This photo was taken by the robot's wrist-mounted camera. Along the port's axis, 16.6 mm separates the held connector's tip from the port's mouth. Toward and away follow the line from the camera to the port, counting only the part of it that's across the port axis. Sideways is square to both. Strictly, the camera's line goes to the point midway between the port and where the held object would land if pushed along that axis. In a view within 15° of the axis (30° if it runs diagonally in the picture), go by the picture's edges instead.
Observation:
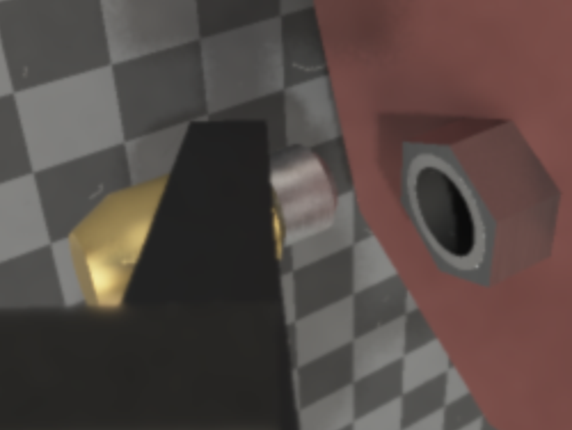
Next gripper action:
Swing the held connector's back end 4.0° away from the viewer, pivoting on its tip. Move the held connector 12.5 mm toward the bottom of the picture and 6.4 mm toward the viewer. Then guide it straight in.

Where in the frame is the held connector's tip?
(320, 182)

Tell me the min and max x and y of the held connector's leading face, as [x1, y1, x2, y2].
[303, 152, 337, 212]

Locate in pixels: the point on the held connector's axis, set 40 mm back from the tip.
(98, 269)

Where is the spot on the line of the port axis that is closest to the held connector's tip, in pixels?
(363, 247)

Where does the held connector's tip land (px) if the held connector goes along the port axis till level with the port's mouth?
(398, 151)

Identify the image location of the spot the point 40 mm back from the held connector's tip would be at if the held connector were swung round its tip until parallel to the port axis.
(95, 270)
